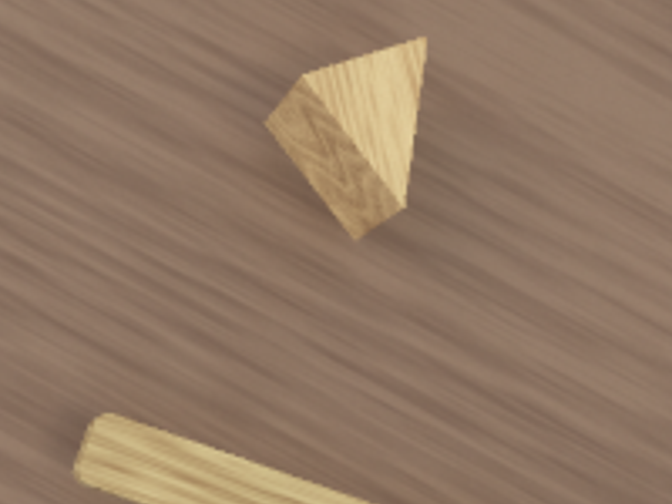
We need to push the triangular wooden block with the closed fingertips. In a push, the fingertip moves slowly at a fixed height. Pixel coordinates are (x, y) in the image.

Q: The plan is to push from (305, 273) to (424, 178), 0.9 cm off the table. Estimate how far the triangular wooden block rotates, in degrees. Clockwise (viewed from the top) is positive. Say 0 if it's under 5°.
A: -51

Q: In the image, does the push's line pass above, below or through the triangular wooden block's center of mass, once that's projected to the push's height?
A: Below it

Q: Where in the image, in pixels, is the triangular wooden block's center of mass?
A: (353, 130)

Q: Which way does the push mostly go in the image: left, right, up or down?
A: right
